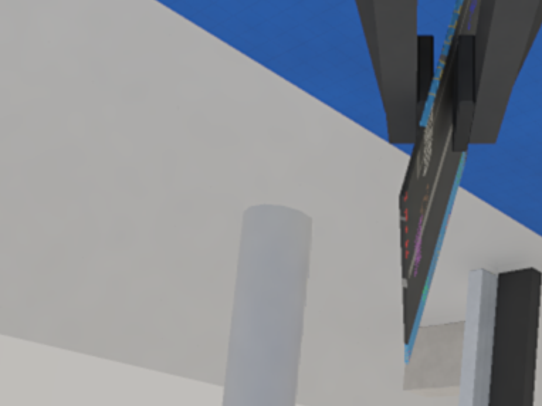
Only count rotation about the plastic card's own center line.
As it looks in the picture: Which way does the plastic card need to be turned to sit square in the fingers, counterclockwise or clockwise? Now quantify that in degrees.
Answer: counterclockwise, 15 degrees
